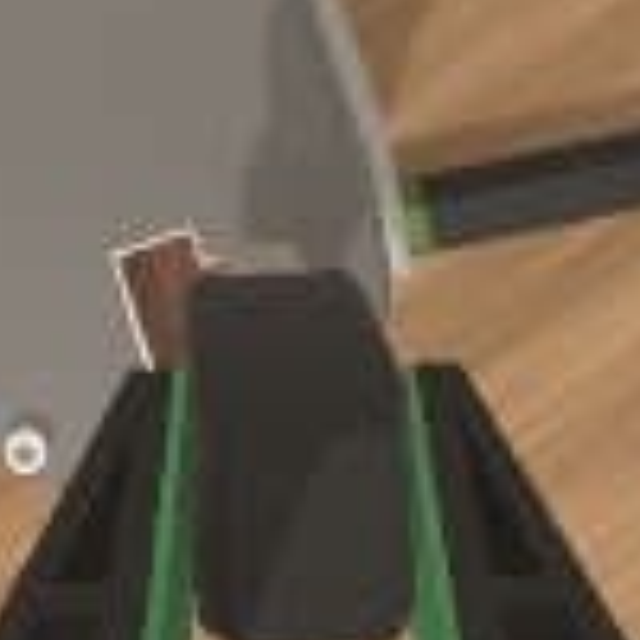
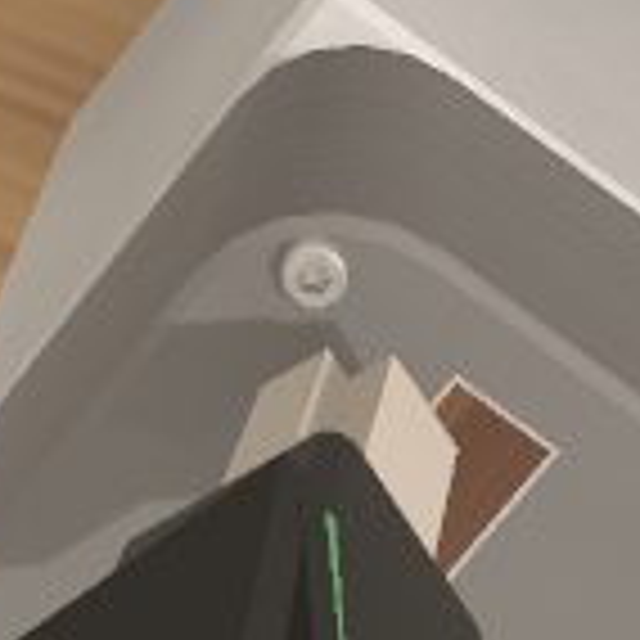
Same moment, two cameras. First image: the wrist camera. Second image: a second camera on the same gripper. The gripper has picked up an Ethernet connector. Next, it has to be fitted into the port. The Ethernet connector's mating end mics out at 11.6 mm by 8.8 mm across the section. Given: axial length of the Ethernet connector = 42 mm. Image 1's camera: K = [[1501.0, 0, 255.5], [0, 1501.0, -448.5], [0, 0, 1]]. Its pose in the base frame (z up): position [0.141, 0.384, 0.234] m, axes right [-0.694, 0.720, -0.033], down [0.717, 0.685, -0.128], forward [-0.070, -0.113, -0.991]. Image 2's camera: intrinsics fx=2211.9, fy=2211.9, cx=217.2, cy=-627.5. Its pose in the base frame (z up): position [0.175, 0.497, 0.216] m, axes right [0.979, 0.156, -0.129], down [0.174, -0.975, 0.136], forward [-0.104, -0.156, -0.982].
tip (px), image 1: [259, 313]
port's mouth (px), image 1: [174, 310]
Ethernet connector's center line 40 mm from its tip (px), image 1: [310, 525]
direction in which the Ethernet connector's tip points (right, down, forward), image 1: [-0.08, 0.17, 0.98]
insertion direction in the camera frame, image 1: [0.03, 0.13, 0.99]
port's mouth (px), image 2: [445, 486]
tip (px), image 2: [347, 443]
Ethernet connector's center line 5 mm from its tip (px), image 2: [332, 490]
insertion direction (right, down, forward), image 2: [0.13, -0.14, 0.98]
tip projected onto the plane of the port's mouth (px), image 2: [352, 396]
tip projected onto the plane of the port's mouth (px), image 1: [260, 293]
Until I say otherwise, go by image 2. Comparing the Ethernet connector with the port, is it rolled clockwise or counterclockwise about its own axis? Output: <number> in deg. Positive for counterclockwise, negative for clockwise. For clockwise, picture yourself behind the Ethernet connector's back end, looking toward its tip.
-18
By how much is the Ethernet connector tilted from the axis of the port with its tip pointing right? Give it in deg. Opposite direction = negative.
6
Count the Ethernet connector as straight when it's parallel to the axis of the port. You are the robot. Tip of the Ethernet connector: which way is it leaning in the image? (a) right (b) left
a
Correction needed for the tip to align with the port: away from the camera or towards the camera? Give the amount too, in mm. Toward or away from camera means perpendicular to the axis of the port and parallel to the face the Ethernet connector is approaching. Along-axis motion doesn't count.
away, 5.2 mm
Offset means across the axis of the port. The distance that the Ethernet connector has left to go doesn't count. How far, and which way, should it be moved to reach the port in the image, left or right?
6.1 mm right
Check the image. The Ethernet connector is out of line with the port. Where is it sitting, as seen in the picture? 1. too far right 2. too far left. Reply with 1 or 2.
2
